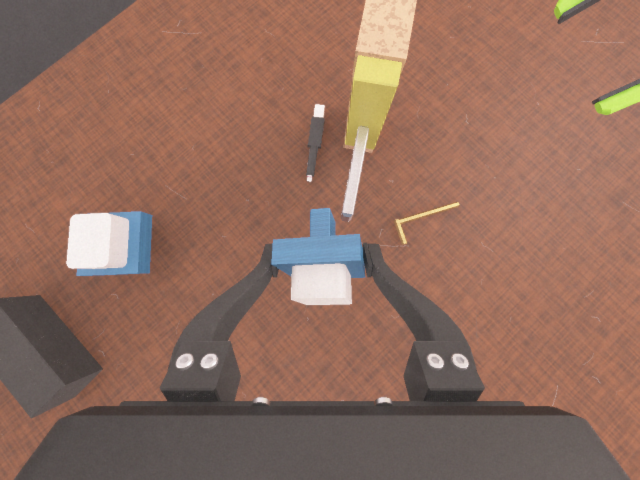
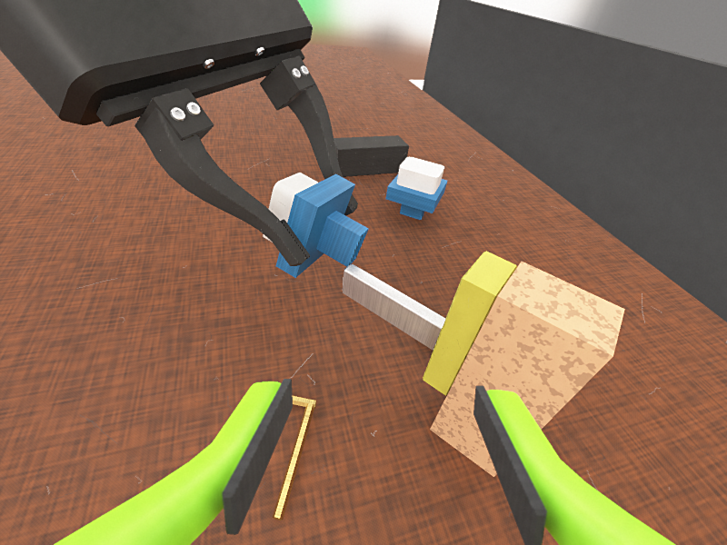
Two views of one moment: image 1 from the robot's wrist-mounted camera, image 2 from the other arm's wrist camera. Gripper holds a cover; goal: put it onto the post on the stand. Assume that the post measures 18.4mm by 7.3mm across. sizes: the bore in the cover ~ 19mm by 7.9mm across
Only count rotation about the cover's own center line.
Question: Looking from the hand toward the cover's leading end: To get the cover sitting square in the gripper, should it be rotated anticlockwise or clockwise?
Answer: clockwise

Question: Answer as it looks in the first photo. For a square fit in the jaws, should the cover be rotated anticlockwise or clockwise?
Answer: clockwise

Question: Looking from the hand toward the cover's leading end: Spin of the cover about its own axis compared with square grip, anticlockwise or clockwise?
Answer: anticlockwise

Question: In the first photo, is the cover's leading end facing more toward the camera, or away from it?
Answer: away
